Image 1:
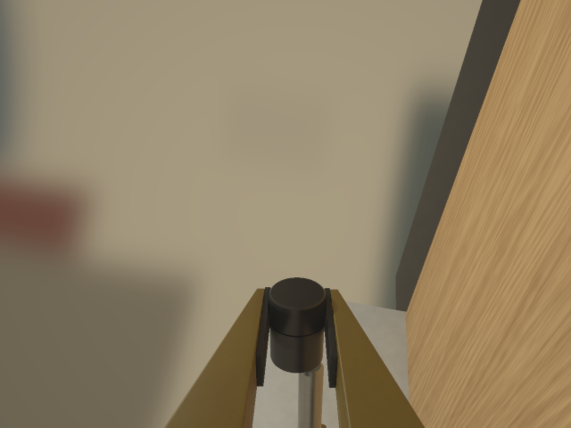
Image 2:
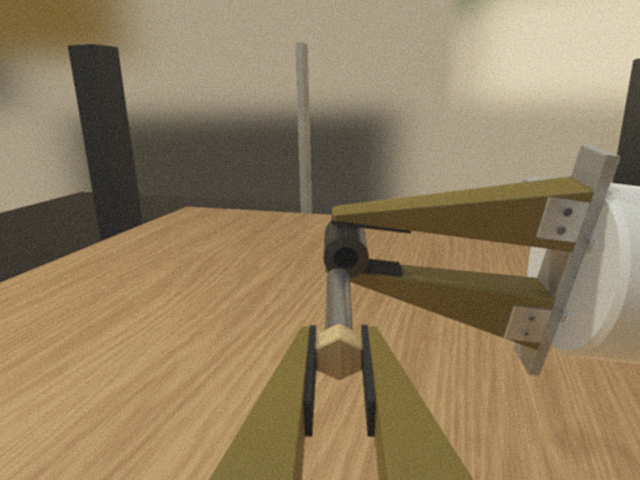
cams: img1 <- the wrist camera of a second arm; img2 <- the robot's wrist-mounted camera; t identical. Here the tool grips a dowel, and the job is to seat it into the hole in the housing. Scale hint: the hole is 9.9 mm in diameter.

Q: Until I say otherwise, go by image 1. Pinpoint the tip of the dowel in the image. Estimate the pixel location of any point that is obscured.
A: (311, 365)
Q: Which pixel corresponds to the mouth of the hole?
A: (296, 353)
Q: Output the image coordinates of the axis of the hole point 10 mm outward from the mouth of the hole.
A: (296, 375)
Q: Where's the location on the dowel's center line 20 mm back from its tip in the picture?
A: (310, 405)
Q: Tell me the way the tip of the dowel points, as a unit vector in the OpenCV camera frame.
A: [0.01, -0.92, -0.40]
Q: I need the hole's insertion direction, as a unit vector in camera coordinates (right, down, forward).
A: [0.01, -0.92, -0.40]
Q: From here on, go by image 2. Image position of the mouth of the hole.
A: (346, 258)
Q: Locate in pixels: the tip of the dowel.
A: (338, 277)
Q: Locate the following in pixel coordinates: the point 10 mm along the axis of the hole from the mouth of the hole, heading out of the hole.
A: (346, 269)
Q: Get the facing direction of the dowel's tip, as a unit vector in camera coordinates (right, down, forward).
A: [0.01, -0.39, 0.92]
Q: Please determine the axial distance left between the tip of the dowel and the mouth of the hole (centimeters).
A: 0.75
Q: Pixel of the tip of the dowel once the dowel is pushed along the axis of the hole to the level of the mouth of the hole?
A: (338, 269)
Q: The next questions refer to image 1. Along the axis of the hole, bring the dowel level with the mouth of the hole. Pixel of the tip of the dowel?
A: (311, 348)
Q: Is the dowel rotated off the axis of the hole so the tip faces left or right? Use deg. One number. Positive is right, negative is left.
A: 0
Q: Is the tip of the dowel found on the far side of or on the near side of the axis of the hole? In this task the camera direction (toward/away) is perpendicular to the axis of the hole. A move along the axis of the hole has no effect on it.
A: Far side
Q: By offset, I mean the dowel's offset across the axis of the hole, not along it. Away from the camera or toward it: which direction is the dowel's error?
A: Away from the camera.
